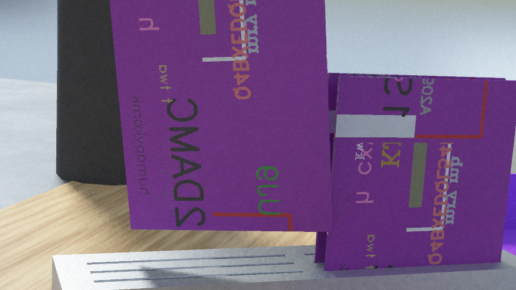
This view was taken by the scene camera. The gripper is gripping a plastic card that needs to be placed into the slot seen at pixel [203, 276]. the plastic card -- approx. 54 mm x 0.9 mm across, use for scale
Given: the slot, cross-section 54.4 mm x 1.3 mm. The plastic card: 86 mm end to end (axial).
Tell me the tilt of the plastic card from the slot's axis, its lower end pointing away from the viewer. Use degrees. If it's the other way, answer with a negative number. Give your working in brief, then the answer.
If it were straight, the plastic card would be seen about 75° from end-on
It's seen about 72° from end-on
Its tail end leans 75 - 72 = 3° toward the viewer, so its lower end points away from the viewer
Final answer: 3
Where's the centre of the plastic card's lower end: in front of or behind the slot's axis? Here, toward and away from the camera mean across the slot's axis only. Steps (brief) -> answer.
Lower end at [229, 230], slot at [203, 276]
Gap along the axis ≈ 9.9 mm
Pushed straight in, it lands at [227, 266]
Its miss has a component of 10.1 px away from the viewer
Scale that way ≈ 1.22 px/mm
Offset = 10.1 / 1.22 = 8.3 mm
Final answer: behind
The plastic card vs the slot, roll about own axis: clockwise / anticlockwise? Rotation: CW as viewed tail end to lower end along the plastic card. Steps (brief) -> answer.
Across its lower end, its midline runs from [136, 229] to [327, 231]
Matched to the slot, that would run from [132, 245] to [321, 216]
So it's rolled about 30° clockwise
Final answer: clockwise
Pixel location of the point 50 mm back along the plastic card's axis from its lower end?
[217, 37]
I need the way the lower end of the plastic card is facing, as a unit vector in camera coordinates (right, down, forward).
[0.05, 0.97, 0.23]
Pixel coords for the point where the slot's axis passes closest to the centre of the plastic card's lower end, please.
[205, 238]
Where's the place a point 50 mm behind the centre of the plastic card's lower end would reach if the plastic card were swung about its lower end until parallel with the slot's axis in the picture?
[239, 37]
